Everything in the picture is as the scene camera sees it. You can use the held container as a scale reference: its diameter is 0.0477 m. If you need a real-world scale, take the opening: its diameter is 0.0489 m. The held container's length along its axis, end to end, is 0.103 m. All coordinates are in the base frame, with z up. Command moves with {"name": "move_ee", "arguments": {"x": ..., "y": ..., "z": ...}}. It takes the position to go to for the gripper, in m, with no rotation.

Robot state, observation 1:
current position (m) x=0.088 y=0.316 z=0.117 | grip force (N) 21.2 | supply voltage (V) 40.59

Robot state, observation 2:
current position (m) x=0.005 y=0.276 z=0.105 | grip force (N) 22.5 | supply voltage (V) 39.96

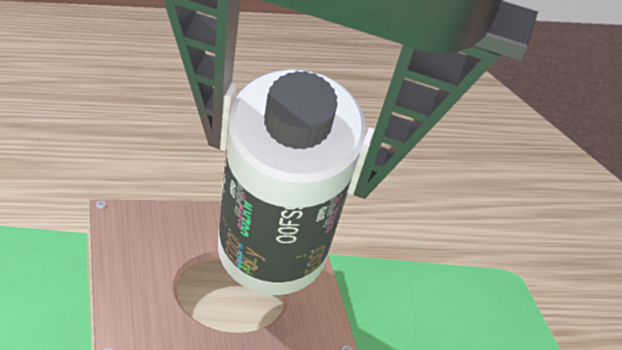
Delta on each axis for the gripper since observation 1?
x=-0.083 y=-0.040 z=-0.012
